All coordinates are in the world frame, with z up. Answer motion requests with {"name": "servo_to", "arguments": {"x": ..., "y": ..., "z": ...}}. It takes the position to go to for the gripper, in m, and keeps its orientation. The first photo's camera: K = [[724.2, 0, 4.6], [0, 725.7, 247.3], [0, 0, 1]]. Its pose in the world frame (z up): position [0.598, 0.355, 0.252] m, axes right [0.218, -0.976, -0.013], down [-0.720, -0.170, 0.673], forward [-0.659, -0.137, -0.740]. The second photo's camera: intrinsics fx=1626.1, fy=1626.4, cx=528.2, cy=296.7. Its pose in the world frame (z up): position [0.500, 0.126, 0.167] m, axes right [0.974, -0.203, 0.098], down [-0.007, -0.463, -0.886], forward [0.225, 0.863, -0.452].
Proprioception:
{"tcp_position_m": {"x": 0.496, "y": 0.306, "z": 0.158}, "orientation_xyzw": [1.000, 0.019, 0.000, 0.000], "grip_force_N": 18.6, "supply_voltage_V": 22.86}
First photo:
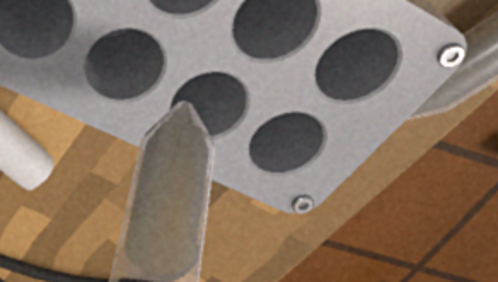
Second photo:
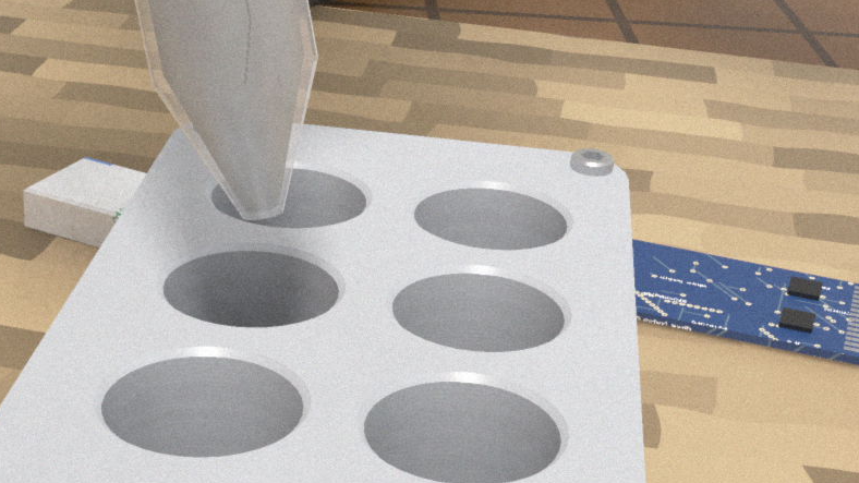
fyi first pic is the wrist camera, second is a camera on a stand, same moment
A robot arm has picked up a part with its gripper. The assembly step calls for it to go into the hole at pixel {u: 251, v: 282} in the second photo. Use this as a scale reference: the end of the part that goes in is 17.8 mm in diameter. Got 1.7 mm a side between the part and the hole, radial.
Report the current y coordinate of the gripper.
0.306 m
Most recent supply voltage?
22.86 V
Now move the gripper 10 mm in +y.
{"name": "servo_to", "arguments": {"x": 0.496, "y": 0.316, "z": 0.158}}
